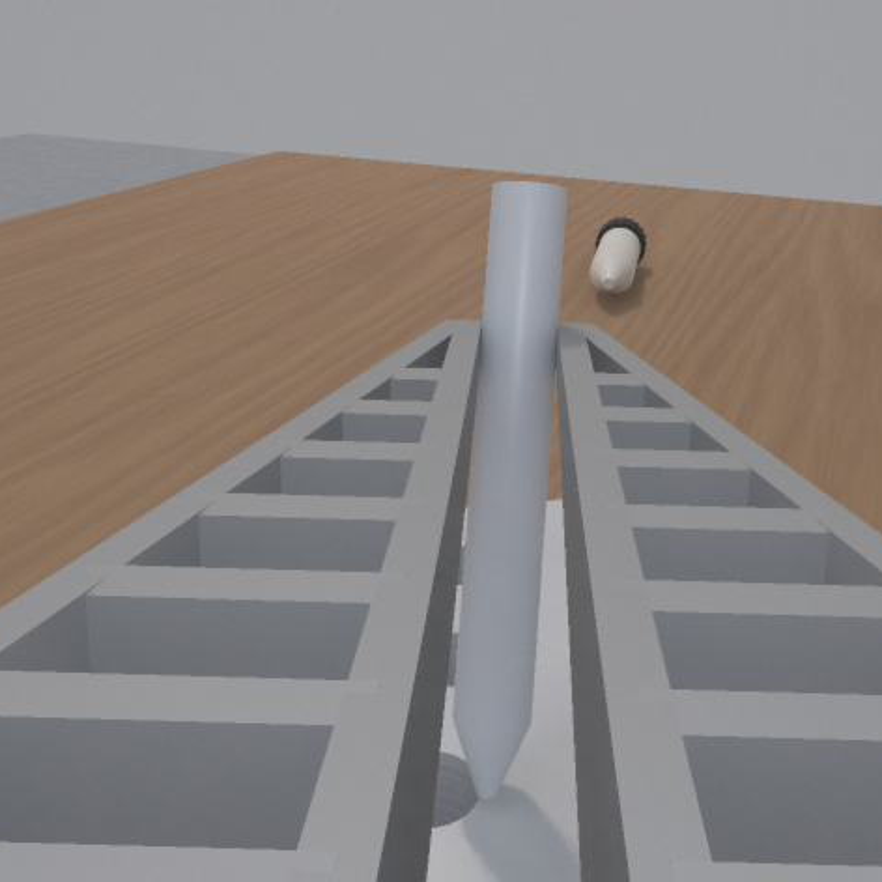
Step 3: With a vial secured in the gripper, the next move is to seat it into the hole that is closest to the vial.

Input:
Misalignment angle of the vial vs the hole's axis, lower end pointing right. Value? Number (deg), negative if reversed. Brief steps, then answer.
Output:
Lower end at [486, 794]
50 mm back along its center line: [515, 393]
If it were straight, that would be at [495, 424]
The difference has a component of 24.9 px right
At about 8.07 px/mm, that's 24.9 / 8.07 = 3.1 mm
Its rear end leans asin(3.1 / 50) = 4° that way, so its lower end points left
Answer: -4
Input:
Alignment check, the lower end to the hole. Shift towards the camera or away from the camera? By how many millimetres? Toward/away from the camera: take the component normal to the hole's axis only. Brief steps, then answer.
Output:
Lower end at [486, 794], hole at [428, 787]
Gap along the axis ≈ 0.6 mm
Pushed straight in, it lands at [486, 798]
Its miss has a component of 11.1 px towards the camera
Scale that way ≈ 5.87 px/mm
Offset = 11.1 / 5.87 = 1.9 mm
Answer: away, 1.9 mm
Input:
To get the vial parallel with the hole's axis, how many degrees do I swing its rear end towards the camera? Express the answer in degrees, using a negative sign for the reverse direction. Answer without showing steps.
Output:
19
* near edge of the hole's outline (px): [426, 828]
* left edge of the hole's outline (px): [376, 788]
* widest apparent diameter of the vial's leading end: 20 px
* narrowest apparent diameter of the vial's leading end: 8 px
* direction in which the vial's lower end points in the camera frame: [-0.07, 0.99, -0.12]
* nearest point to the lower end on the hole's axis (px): [428, 784]
